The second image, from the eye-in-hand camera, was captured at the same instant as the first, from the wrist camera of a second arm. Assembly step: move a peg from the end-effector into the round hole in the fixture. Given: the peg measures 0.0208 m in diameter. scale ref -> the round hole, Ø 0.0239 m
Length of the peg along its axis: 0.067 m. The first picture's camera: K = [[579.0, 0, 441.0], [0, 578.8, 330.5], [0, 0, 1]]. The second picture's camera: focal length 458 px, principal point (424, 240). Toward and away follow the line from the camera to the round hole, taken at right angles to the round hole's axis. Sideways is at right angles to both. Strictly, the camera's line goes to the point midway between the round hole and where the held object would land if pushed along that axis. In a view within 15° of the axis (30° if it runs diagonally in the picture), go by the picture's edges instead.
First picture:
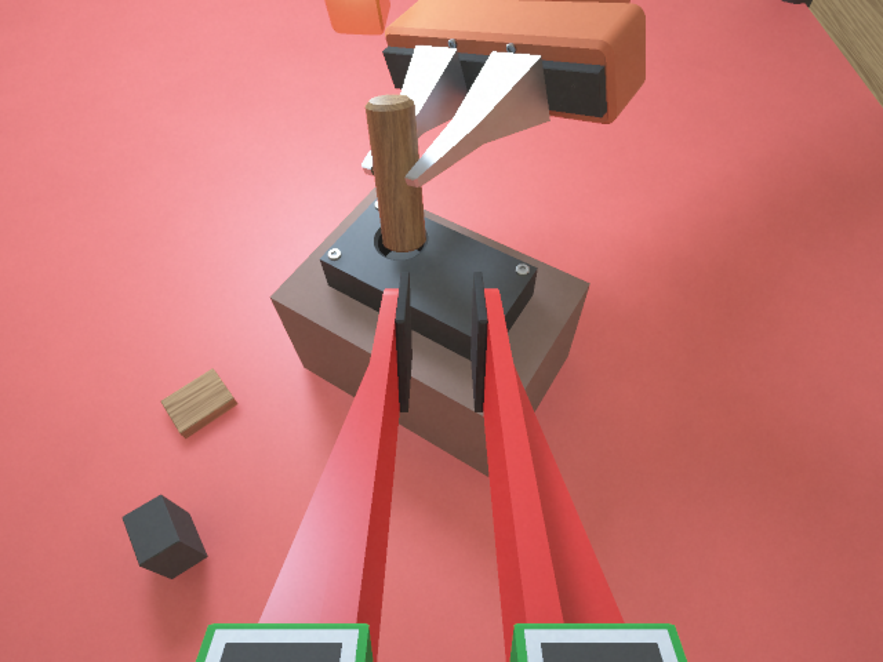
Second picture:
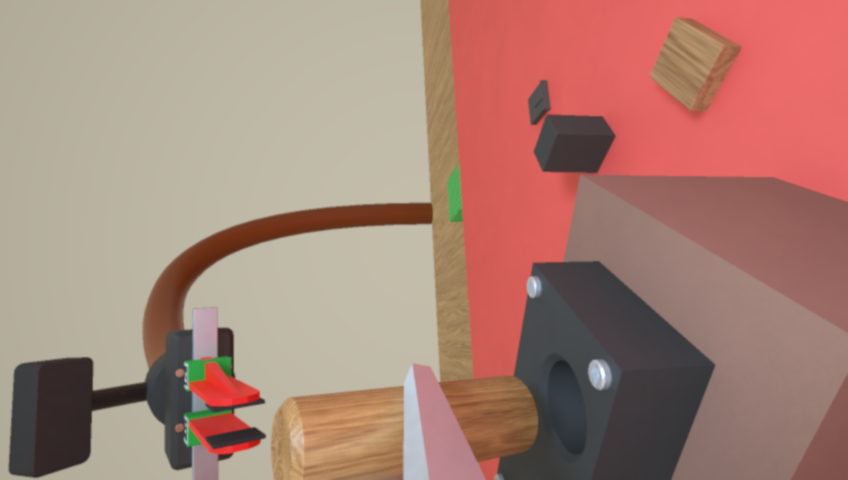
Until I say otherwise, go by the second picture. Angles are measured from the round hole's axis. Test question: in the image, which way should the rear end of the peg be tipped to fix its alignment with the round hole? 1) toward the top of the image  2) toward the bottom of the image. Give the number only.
1

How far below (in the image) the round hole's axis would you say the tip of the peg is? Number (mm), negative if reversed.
1

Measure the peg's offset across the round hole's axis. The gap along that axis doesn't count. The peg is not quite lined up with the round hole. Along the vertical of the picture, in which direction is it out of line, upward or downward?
Downward

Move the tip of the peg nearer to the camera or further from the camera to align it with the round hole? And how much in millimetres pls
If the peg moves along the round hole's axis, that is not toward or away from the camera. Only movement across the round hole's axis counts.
nearer, 11 mm

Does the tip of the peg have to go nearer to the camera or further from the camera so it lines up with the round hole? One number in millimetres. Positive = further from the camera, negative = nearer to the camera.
-11

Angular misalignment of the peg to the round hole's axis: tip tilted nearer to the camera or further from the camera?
further

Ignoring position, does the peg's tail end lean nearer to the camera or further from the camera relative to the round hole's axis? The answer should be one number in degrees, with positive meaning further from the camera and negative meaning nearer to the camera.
-22

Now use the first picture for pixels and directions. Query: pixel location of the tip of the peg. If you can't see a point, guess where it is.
(404, 244)

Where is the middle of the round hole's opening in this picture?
(400, 239)

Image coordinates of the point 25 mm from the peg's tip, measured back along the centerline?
(399, 195)

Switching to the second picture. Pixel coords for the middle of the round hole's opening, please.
(560, 406)

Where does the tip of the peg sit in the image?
(516, 412)

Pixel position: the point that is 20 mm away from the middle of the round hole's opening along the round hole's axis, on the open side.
(488, 411)

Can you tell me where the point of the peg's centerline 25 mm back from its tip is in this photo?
(444, 423)

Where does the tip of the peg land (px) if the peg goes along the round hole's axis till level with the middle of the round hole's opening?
(544, 410)

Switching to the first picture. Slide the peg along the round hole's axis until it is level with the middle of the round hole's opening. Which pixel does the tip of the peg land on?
(406, 255)

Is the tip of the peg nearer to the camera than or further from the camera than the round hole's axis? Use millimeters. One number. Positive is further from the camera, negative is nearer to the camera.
-11

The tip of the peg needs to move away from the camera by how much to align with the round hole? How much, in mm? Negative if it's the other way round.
11
